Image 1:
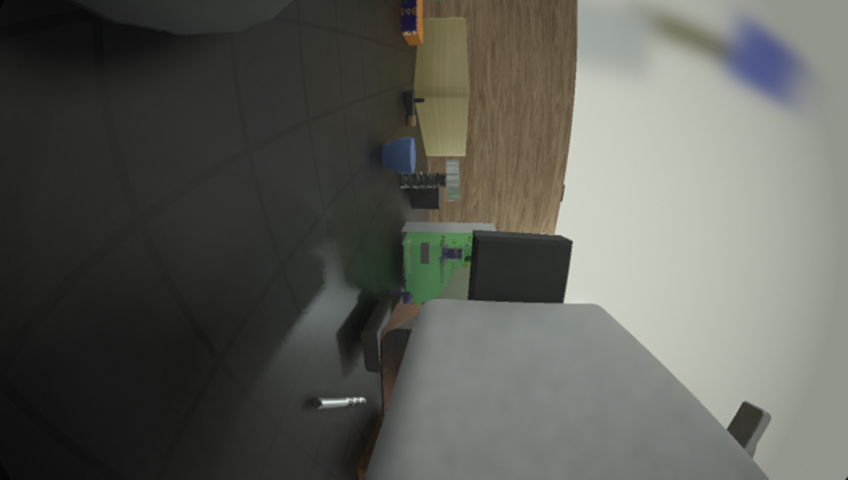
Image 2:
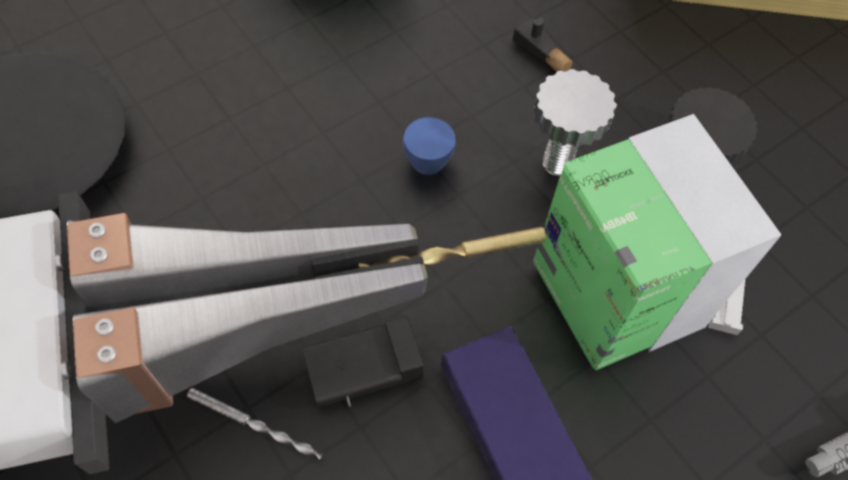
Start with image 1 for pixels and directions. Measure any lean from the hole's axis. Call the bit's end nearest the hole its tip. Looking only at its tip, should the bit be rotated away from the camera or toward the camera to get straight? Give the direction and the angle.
Toward the camera, 10.4°
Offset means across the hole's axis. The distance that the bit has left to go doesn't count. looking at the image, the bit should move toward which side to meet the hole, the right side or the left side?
the right side
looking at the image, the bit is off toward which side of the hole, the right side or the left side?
the left side
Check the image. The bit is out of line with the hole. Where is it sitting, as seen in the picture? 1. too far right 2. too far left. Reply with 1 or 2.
2
